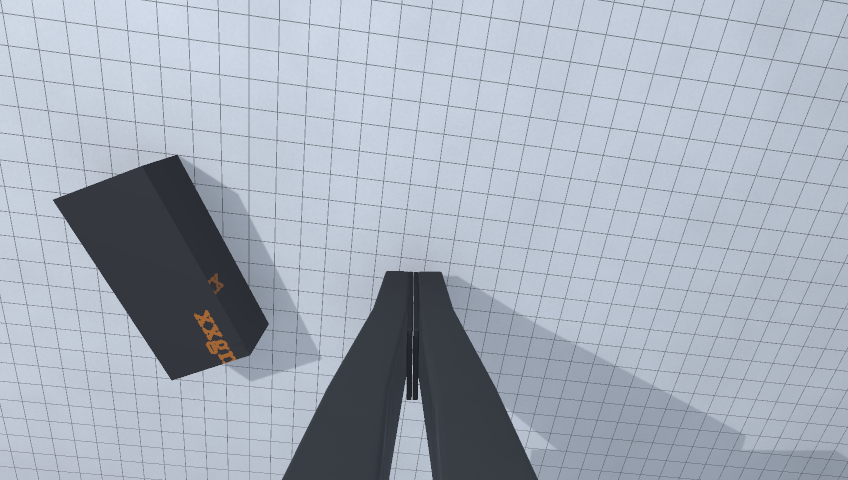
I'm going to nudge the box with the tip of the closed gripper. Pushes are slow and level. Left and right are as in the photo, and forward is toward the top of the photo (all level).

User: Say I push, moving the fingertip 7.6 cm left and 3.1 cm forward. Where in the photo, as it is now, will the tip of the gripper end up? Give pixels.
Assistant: (179, 219)

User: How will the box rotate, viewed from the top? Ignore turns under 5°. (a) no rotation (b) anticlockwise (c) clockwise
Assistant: b

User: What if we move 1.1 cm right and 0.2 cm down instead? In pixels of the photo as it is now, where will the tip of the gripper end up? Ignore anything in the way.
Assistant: (443, 298)

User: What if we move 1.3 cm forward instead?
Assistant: (412, 267)
